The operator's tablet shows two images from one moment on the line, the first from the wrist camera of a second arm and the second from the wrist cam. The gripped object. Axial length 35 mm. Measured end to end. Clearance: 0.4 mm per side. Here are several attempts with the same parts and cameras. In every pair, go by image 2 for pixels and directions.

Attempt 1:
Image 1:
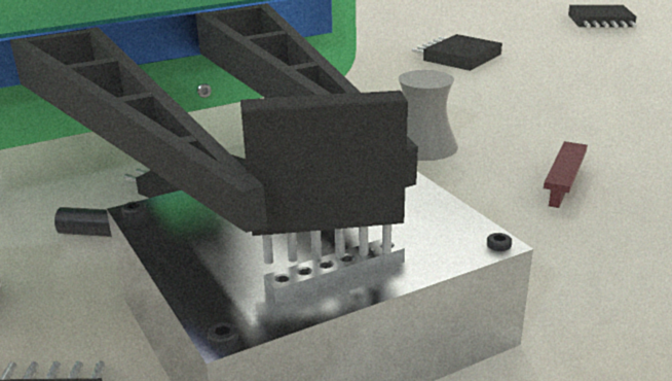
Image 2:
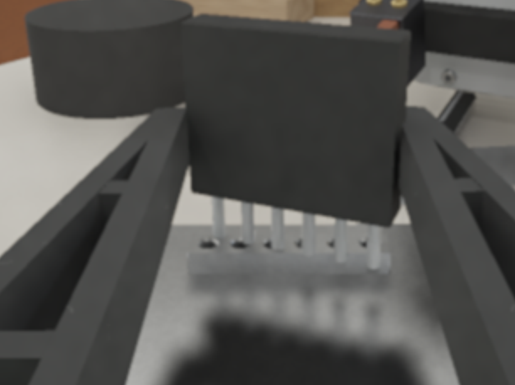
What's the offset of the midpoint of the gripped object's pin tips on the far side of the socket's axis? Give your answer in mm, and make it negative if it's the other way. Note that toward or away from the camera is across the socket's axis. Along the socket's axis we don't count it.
-2.2
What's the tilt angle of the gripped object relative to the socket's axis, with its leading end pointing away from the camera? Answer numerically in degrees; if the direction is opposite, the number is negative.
0
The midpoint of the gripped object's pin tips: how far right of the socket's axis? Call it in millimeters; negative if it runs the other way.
0.7
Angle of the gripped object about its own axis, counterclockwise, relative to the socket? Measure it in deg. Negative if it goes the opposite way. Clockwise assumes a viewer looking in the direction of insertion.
-21
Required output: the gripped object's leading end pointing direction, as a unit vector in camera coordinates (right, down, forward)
[0.01, 0.93, 0.37]

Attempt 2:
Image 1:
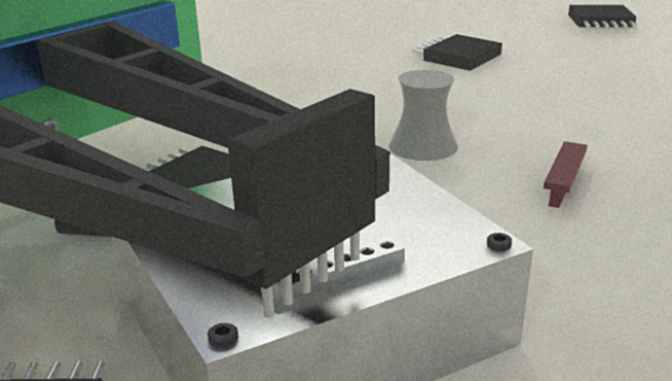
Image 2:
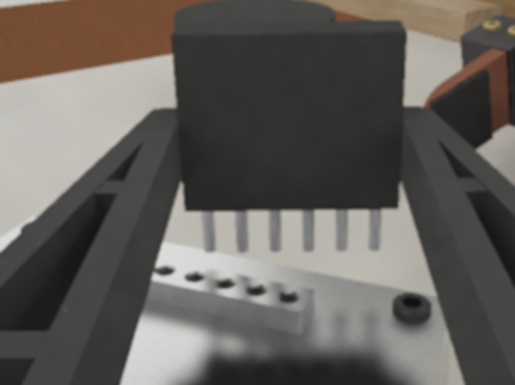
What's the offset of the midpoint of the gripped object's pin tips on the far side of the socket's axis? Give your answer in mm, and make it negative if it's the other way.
4.1
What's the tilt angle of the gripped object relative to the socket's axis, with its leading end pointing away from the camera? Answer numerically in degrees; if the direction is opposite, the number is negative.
1
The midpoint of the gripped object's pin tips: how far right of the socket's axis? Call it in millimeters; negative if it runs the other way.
12.6
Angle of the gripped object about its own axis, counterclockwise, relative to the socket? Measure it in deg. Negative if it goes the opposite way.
21
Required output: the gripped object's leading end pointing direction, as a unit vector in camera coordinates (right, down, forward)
[0.02, 0.92, 0.39]

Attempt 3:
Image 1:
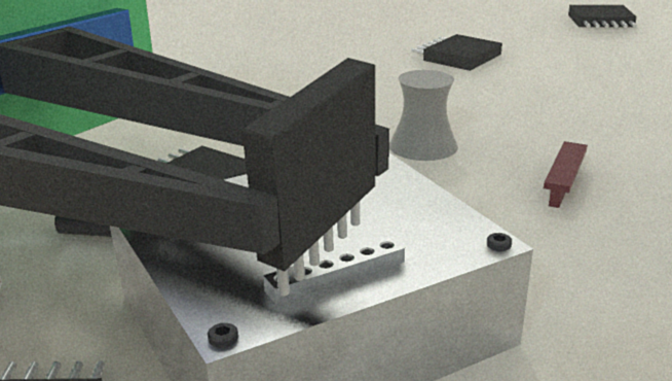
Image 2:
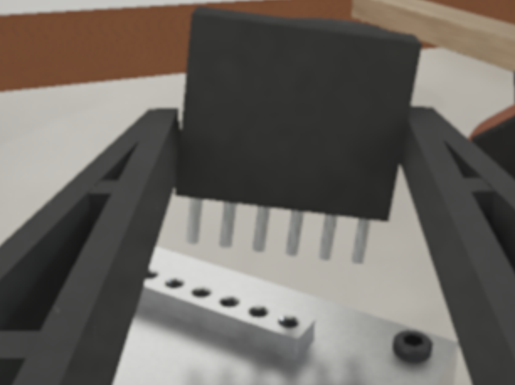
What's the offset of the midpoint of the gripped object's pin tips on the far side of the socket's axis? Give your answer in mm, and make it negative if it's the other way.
2.1
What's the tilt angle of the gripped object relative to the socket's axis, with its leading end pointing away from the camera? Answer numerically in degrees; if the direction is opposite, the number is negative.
-3
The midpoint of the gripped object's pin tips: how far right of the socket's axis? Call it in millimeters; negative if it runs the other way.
9.0
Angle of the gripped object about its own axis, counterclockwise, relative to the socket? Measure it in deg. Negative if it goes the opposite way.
28
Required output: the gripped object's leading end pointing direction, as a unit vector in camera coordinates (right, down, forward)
[-0.13, 0.94, 0.30]
